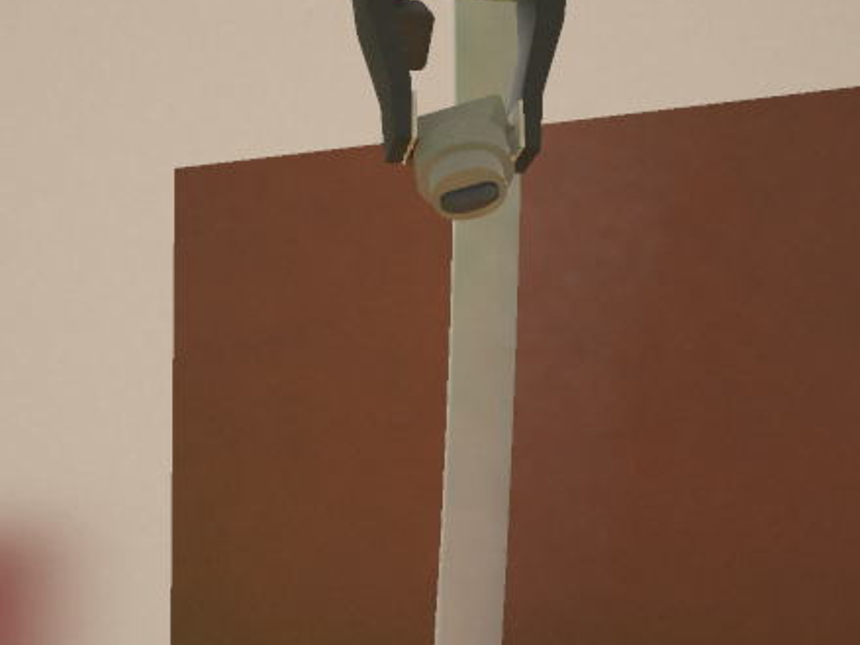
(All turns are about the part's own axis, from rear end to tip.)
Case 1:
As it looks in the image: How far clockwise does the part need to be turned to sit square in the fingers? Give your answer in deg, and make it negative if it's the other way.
+26.6
